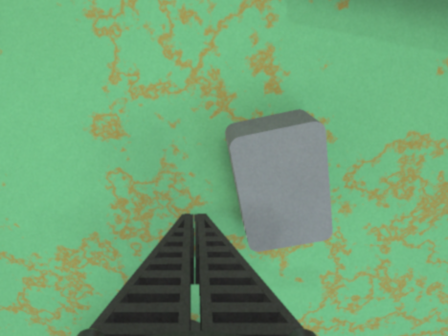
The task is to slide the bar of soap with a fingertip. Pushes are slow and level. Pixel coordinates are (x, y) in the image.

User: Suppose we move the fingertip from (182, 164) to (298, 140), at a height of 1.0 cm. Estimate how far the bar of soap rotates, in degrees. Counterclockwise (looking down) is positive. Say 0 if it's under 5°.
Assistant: -49
